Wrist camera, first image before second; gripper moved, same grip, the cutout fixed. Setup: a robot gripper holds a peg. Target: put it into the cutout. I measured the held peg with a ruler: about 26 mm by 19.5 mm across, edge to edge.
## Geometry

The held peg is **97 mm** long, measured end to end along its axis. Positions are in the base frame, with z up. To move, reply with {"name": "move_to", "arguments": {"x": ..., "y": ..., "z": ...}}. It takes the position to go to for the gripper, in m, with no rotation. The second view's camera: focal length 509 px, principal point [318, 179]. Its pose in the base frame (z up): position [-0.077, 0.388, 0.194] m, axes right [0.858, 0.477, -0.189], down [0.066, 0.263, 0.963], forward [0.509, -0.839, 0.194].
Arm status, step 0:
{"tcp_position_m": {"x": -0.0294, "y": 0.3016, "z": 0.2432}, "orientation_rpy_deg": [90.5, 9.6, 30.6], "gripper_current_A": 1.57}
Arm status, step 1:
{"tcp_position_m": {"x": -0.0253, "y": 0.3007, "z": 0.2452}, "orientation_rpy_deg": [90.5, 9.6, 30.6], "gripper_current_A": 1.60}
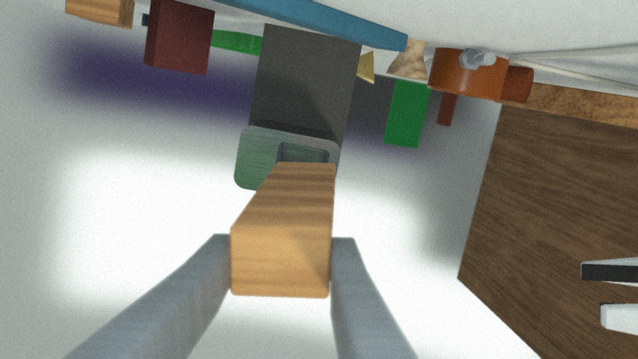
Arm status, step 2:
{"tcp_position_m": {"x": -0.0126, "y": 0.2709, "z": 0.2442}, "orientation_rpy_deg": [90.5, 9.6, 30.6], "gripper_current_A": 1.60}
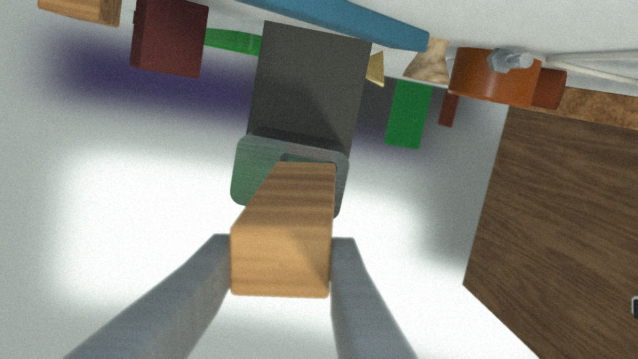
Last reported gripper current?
1.60 A

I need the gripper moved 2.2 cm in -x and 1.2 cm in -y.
{"name": "move_to", "arguments": {"x": -0.0346, "y": 0.2589, "z": 0.2442}}

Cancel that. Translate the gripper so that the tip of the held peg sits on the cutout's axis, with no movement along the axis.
{"name": "move_to", "arguments": {"x": -0.0131, "y": 0.2706, "z": 0.2495}}

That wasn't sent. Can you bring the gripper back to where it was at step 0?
{"name": "move_to", "arguments": {"x": -0.0294, "y": 0.3016, "z": 0.2432}}
